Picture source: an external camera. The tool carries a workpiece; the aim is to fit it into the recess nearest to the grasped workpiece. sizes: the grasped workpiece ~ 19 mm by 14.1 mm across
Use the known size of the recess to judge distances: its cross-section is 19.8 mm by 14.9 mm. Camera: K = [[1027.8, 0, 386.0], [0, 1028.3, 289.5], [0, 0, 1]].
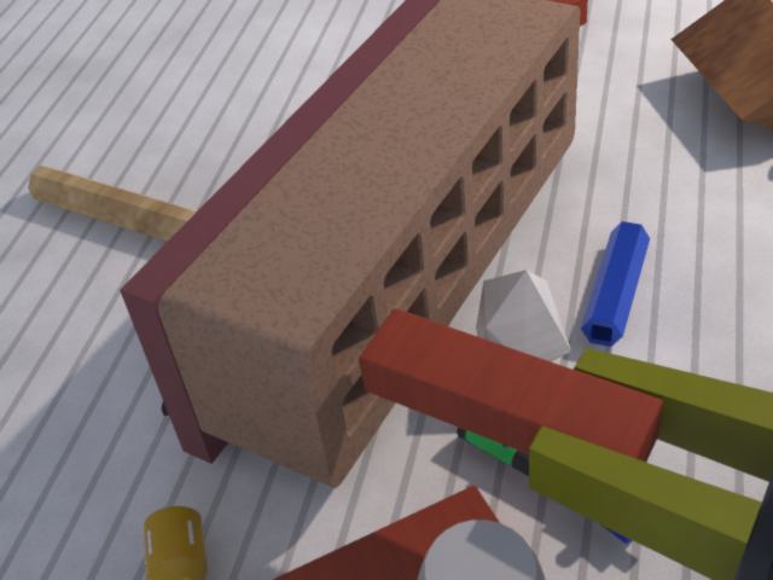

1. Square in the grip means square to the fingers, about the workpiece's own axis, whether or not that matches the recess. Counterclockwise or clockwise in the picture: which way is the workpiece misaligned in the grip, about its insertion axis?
counterclockwise
